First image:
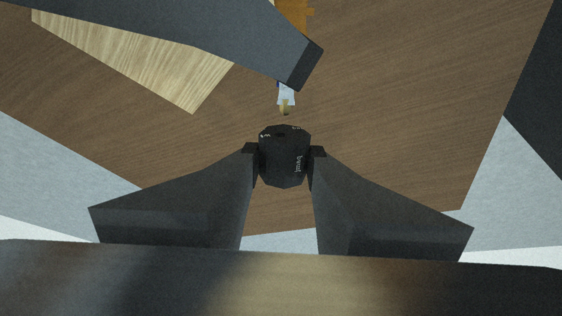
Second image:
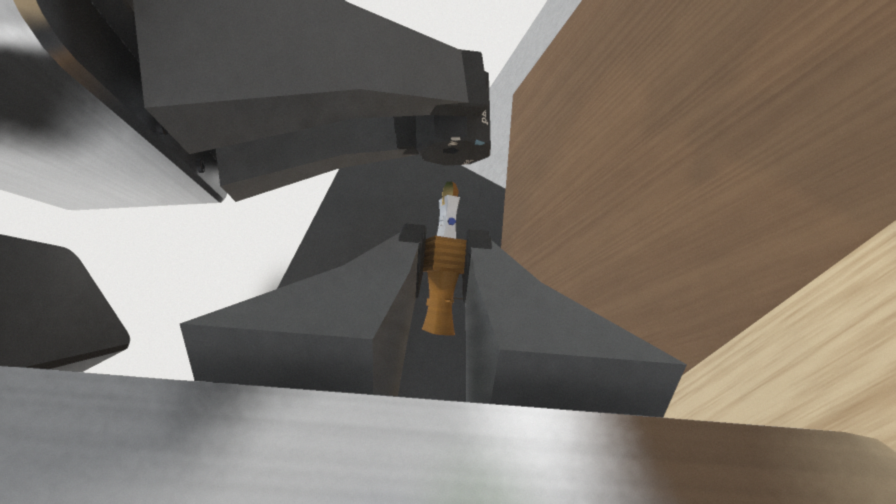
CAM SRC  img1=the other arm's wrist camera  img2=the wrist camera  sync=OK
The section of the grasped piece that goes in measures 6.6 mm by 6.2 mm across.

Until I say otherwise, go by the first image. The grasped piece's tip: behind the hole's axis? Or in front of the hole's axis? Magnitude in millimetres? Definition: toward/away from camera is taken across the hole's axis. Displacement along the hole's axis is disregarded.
0.8 mm behind

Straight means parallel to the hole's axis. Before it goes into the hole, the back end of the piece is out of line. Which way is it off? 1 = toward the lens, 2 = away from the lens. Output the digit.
1

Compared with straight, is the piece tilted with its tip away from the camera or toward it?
It's tilted with its tip away from the camera.

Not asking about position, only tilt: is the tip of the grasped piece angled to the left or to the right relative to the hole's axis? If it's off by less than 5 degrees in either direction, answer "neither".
neither
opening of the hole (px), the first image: (279, 134)
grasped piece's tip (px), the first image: (285, 114)
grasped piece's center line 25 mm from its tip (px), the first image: (287, 67)
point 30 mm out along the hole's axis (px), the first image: (282, 81)
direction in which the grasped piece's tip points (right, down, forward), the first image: [-0.04, 0.81, 0.59]
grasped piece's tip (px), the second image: (450, 183)
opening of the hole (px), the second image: (450, 150)
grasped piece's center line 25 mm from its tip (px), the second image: (445, 243)
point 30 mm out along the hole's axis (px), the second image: (451, 225)
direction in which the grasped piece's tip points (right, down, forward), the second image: [0.08, -0.99, 0.12]
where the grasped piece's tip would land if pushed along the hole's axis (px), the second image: (450, 153)
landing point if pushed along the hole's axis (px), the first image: (283, 134)
